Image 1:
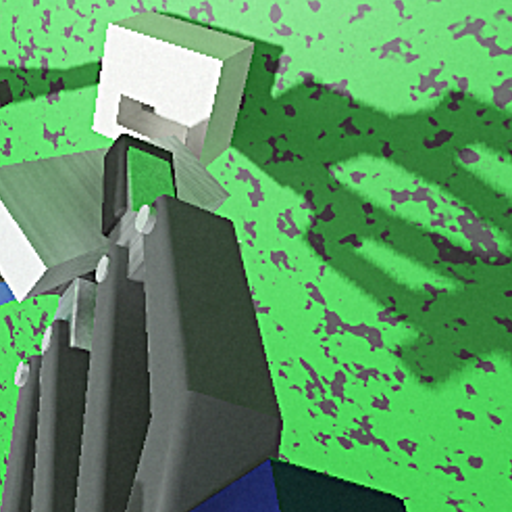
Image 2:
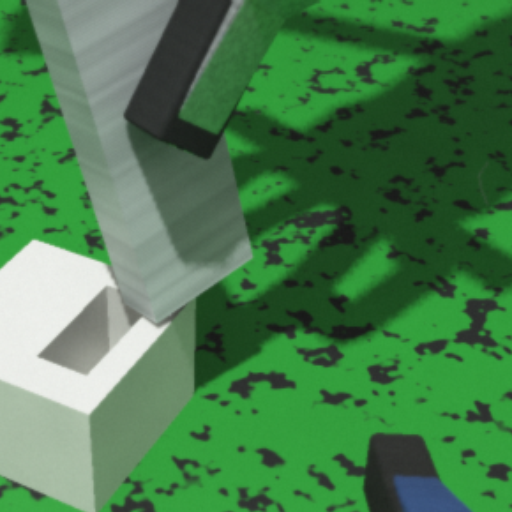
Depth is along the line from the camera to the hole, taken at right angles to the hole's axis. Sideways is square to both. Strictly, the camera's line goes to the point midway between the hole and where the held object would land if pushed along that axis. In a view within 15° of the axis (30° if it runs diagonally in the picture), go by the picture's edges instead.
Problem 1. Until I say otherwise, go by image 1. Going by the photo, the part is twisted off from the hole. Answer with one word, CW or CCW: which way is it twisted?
CW
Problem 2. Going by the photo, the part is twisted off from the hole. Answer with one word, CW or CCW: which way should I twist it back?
CCW
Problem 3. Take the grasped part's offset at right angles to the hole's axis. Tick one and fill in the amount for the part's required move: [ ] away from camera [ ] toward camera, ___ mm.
Away from camera, 2.6 mm
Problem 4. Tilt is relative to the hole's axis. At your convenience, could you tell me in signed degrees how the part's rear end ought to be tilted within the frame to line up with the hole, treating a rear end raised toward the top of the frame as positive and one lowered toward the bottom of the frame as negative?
-12°
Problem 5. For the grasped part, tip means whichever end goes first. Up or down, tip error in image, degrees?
Down 12°
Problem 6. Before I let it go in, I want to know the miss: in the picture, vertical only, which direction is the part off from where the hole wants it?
Down
